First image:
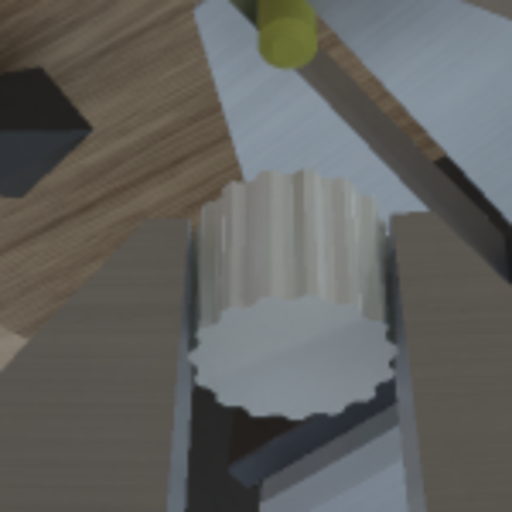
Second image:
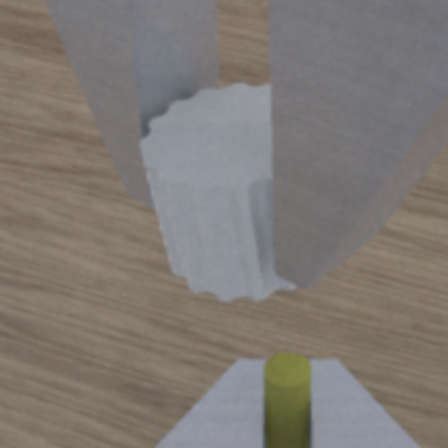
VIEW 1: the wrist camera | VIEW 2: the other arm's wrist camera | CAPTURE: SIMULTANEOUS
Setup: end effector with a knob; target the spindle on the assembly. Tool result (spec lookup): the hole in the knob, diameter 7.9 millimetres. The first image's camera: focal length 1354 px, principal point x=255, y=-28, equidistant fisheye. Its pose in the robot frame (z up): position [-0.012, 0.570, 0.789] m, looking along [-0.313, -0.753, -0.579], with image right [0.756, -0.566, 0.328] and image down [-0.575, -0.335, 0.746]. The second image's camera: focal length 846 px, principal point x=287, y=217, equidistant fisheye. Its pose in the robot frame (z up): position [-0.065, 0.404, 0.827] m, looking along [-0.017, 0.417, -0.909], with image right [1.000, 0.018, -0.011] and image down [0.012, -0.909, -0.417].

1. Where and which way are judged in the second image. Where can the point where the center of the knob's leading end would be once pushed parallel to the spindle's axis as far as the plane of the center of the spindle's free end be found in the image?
x=254, y=387
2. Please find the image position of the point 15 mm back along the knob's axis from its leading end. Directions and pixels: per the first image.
x=293, y=343
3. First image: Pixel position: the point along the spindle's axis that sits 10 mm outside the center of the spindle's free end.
x=288, y=95
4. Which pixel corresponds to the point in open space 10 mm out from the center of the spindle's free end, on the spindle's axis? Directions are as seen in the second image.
x=287, y=312
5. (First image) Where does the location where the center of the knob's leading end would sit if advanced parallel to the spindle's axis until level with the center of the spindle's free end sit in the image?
x=287, y=101
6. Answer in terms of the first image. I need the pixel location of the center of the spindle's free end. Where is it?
x=287, y=50
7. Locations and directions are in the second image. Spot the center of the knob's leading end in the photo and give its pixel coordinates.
x=249, y=241
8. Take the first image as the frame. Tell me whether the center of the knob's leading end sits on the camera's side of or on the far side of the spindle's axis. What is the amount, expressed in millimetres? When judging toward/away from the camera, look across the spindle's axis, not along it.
Far side, 8 mm
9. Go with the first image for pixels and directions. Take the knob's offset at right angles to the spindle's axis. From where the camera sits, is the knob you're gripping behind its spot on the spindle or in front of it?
Behind
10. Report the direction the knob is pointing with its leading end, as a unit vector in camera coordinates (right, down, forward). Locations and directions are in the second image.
[0.10, 0.75, 0.65]
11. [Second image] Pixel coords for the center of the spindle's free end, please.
x=287, y=361
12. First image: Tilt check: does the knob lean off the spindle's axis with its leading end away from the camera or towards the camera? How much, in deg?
Towards, 9 degrees
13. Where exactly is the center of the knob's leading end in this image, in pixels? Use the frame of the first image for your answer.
x=290, y=236
